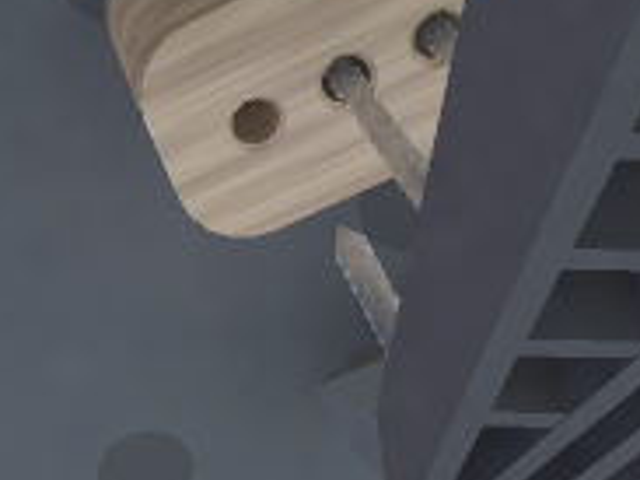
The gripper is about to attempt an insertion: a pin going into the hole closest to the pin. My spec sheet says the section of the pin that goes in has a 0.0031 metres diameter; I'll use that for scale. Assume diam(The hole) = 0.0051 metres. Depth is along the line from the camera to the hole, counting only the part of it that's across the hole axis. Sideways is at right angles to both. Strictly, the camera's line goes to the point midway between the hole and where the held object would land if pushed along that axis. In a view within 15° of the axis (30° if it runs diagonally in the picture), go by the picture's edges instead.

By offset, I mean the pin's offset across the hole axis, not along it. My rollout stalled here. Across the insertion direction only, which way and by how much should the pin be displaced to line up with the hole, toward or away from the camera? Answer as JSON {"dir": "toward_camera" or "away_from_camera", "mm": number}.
{"dir": "toward_camera", "mm": 1}

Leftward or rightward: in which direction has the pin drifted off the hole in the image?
Rightward

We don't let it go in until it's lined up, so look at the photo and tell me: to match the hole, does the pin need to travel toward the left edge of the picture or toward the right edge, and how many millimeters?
Toward the left edge, 2 mm

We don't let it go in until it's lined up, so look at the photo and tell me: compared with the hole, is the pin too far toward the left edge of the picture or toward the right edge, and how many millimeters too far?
Toward the right edge, 2 mm
